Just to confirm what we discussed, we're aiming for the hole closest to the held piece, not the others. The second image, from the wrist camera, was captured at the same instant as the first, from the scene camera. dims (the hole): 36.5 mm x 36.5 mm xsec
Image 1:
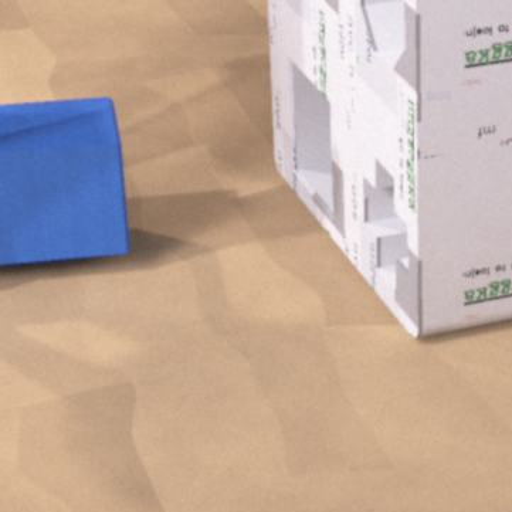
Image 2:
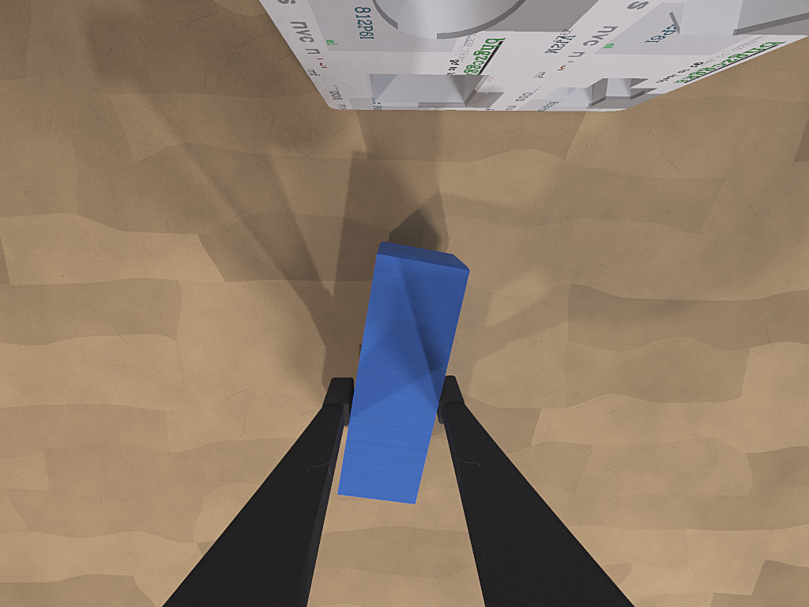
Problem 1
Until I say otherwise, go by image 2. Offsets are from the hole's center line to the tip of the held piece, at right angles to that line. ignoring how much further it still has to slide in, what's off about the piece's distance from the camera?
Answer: it's too far

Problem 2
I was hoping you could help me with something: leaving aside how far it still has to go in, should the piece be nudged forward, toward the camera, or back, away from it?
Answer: forward

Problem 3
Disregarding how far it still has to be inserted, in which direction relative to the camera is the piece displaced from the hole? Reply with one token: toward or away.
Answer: away

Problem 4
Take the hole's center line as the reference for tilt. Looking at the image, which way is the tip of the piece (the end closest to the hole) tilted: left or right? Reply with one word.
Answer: right
